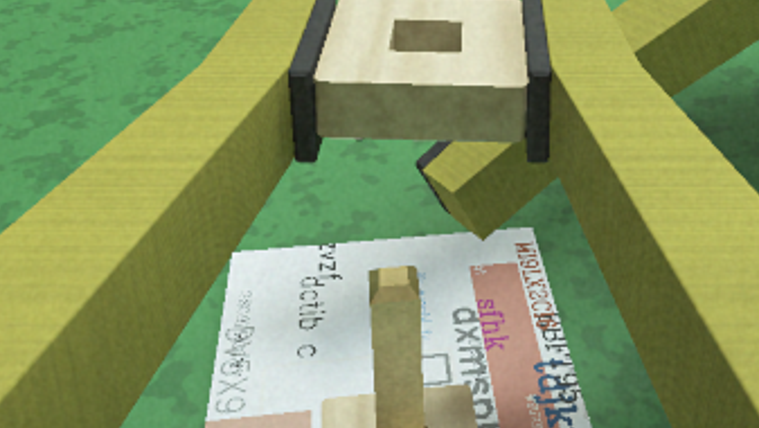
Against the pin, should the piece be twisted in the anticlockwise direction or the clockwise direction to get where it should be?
anticlockwise

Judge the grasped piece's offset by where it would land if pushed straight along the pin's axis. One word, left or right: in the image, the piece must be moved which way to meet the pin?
left

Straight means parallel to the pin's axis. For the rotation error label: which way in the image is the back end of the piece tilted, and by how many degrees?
Right, 2°

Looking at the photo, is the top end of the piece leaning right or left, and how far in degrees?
Right, 2°

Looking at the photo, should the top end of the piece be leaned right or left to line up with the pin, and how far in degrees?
Left, 2°

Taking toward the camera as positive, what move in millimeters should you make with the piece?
-1.2 mm
